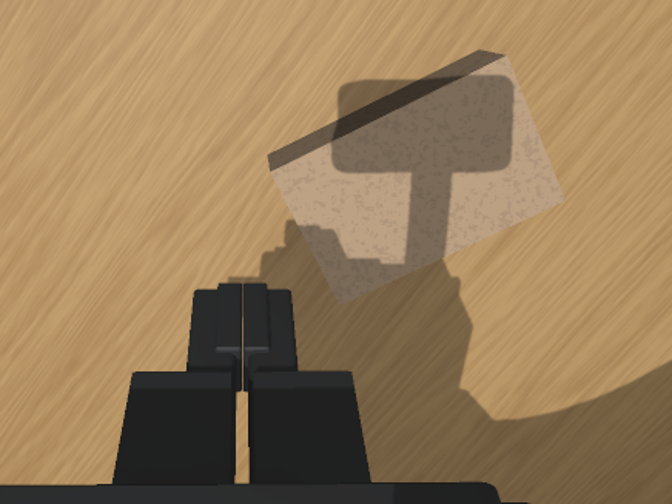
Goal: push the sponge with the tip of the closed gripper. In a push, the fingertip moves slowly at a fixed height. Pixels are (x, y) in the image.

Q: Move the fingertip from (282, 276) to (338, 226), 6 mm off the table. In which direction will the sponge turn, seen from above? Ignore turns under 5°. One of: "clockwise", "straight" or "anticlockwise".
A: straight
